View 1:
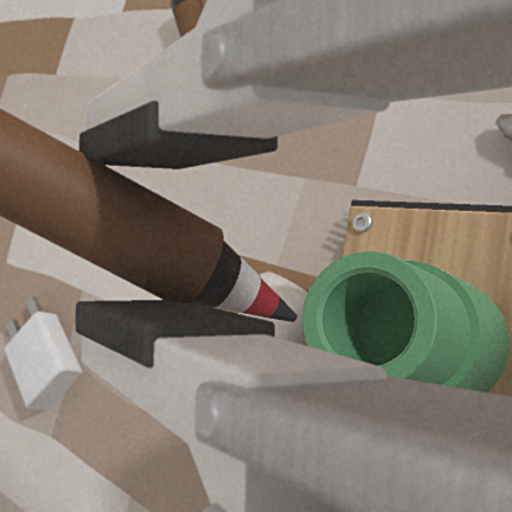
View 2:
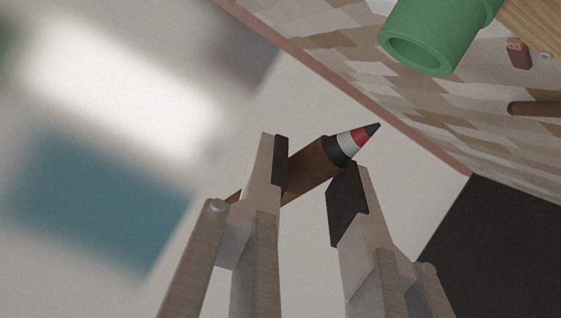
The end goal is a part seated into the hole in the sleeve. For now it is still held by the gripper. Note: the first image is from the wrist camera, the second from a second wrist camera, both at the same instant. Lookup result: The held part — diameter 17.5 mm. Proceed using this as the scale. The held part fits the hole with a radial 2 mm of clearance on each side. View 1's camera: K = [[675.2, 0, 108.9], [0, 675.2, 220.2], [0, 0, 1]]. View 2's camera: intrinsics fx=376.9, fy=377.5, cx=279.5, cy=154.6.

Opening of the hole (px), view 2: [412, 55]
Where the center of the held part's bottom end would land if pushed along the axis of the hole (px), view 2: [418, 61]
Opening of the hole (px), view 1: [364, 318]
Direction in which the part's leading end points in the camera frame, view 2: [0.72, -0.49, -0.49]
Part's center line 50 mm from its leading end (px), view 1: [75, 202]
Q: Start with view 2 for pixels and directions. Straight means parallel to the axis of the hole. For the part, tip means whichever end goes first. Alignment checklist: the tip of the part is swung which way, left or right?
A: right
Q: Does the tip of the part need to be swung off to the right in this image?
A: No.
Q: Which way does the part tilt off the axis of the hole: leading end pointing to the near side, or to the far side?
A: Near side
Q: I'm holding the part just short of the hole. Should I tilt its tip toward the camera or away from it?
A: Away from the camera.
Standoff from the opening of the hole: 28.1 mm
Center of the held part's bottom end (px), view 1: [294, 318]
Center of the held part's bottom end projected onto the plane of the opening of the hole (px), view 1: [355, 334]
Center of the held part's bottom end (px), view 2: [379, 124]
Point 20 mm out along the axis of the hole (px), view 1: [323, 305]
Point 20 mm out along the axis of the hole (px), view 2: [384, 101]
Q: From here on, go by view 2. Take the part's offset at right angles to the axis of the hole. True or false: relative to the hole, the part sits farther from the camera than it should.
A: True
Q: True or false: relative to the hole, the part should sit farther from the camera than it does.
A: False
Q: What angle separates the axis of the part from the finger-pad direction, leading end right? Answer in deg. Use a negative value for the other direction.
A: 26
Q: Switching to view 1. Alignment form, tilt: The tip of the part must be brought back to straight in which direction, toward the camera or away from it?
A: The tip must be brought back 33° away from the camera.
